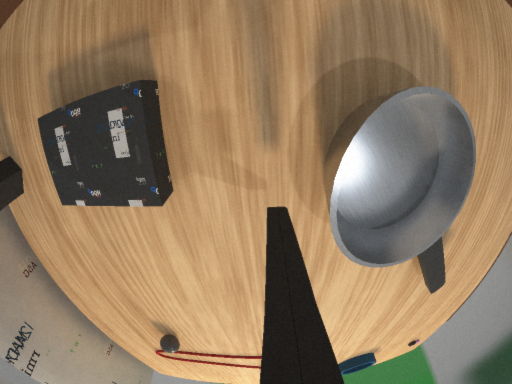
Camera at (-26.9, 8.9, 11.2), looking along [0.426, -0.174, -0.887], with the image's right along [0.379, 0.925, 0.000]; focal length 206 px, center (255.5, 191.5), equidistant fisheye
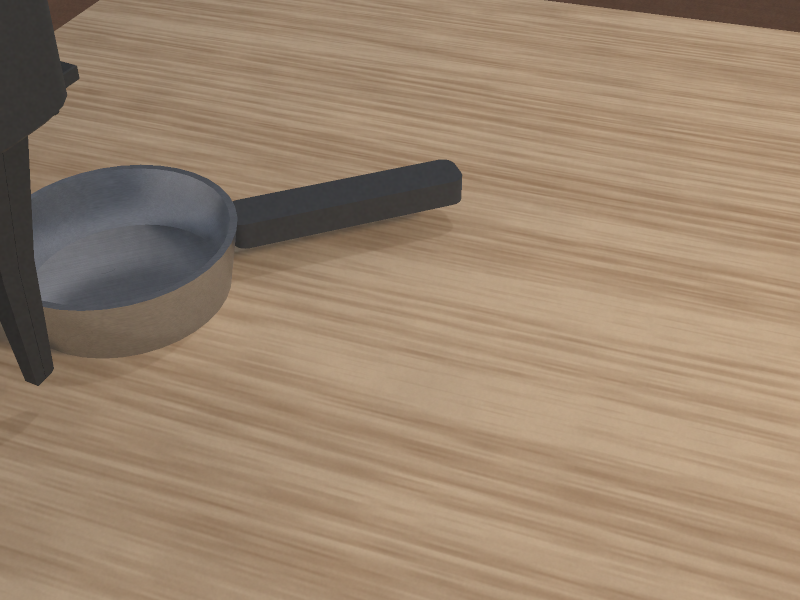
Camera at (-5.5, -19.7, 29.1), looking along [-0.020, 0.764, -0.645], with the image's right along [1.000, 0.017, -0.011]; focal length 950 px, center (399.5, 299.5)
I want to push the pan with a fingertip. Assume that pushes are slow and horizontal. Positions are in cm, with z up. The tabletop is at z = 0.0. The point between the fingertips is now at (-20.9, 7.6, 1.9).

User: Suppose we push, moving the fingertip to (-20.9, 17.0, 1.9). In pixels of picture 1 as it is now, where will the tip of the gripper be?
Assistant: (420, 154)

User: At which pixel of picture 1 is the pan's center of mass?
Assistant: (405, 189)

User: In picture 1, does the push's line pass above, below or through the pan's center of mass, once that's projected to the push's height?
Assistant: Above it

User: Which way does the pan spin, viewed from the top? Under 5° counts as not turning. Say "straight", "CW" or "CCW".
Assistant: CW

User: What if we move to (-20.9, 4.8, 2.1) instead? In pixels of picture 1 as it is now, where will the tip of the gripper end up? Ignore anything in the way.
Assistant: (228, 228)

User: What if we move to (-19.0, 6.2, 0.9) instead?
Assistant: (264, 232)

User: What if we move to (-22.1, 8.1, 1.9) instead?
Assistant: (277, 189)
